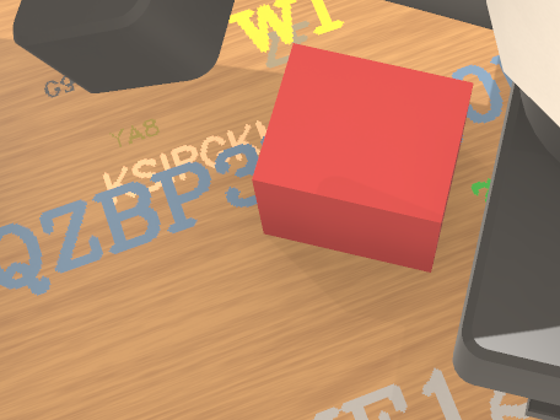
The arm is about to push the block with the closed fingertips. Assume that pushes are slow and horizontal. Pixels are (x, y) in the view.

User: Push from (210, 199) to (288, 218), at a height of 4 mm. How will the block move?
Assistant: It slides, and turns counterclockwise by about 5° (seen from above).
